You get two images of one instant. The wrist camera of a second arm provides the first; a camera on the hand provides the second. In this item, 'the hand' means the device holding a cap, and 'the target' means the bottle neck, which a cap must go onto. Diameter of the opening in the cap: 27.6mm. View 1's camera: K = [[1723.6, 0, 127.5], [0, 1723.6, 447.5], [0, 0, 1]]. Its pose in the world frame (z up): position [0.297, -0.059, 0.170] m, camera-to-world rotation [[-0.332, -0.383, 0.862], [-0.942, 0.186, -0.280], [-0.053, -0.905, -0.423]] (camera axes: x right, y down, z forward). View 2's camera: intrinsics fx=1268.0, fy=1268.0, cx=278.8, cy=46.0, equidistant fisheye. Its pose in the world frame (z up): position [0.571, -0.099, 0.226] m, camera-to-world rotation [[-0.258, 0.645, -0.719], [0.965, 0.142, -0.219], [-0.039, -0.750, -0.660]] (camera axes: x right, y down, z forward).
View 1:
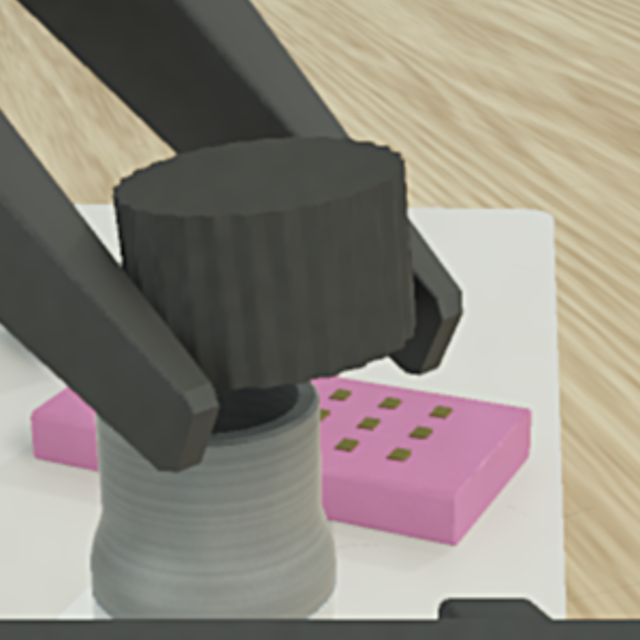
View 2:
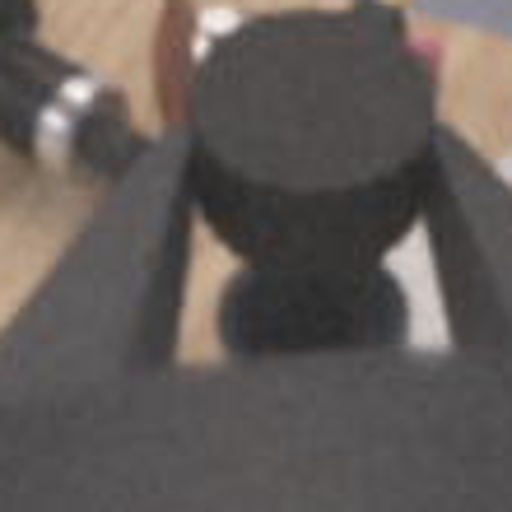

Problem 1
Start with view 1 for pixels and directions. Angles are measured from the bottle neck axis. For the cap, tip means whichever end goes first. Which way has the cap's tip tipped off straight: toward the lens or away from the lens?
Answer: Toward the lens, by 2°.
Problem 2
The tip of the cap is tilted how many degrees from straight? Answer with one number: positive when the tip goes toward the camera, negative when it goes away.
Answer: +2°
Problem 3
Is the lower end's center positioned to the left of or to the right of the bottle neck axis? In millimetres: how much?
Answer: 8 mm right
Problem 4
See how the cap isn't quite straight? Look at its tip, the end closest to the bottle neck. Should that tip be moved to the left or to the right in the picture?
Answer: Left
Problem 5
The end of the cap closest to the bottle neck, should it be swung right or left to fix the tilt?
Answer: It should be swung left.
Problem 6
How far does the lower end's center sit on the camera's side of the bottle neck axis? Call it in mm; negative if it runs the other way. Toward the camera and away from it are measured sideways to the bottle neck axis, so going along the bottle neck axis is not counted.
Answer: 10
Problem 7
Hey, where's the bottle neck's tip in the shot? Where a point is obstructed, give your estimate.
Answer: (206,395)
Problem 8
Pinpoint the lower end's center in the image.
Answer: (273,335)
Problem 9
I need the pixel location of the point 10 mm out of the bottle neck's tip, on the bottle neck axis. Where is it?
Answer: (203,316)
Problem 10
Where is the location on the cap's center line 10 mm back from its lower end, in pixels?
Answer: (264,248)
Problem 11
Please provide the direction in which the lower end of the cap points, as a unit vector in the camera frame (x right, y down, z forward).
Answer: [0.12, 0.91, 0.39]
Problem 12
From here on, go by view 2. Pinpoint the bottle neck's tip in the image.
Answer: (313,312)
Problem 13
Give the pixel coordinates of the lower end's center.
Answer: (309,185)
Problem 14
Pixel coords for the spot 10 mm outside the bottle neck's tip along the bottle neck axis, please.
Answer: (311,266)
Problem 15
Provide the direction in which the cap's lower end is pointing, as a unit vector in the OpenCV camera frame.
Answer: [0.00, 0.70, 0.71]
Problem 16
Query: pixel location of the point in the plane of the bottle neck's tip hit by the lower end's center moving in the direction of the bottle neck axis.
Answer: (311,239)
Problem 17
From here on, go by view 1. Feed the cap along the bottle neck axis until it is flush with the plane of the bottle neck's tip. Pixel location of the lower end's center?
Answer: (274,429)
